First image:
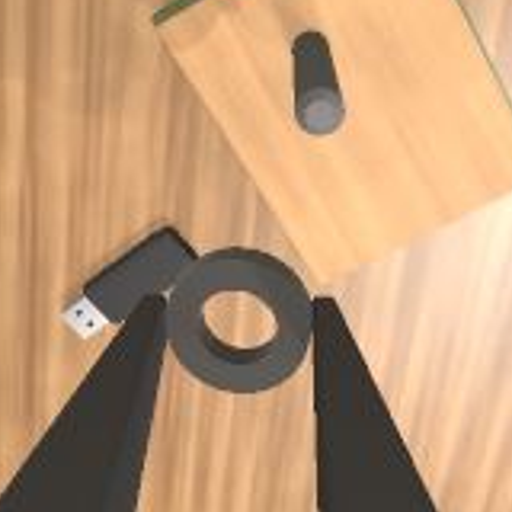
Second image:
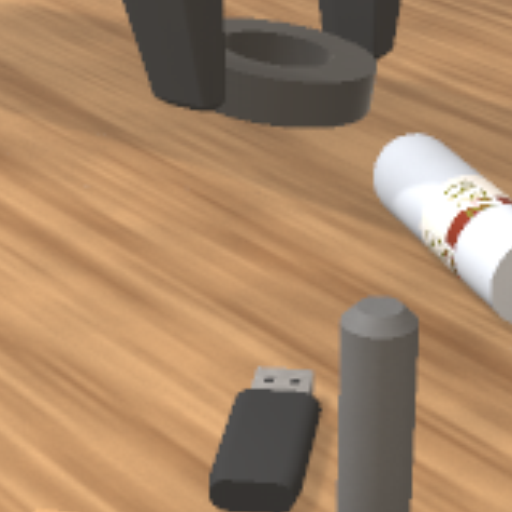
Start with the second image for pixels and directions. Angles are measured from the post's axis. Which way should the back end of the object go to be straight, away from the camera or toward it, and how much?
Toward the camera, 2 degrees.

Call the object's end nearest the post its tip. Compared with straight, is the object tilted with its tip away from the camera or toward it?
It's tilted with its tip toward the camera.

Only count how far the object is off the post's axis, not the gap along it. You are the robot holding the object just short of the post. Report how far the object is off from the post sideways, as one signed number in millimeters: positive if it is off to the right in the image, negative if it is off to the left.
-15.0 mm

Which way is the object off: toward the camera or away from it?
Away from the camera, 36.3 mm.

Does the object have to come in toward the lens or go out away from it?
in

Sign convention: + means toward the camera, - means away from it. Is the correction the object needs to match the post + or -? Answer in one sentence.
The correction is +.

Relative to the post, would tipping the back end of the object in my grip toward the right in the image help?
No
